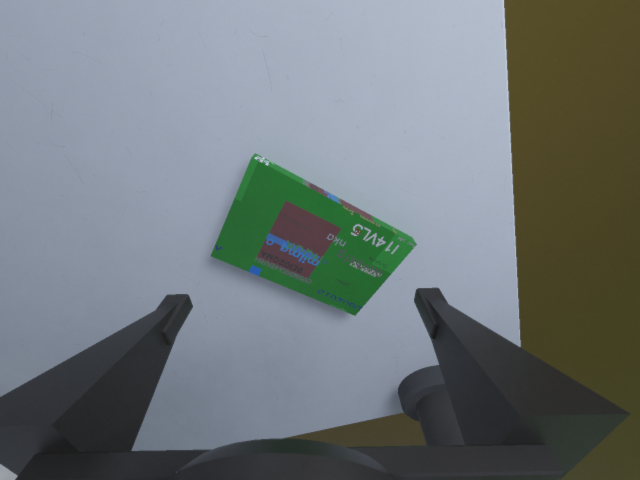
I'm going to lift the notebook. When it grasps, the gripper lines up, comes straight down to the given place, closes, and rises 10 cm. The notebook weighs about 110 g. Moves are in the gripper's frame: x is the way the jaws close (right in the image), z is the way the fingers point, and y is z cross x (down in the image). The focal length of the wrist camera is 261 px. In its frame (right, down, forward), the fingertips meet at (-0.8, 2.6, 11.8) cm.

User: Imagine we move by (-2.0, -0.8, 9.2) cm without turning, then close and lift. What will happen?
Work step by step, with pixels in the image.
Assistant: Open fingertips: (214, 206) and (349, 202)
Their height above the table: 0.4 cm
Way in: a finger hits the notebook at (352, 211).
Answer: A finger hits the notebook on the way in.
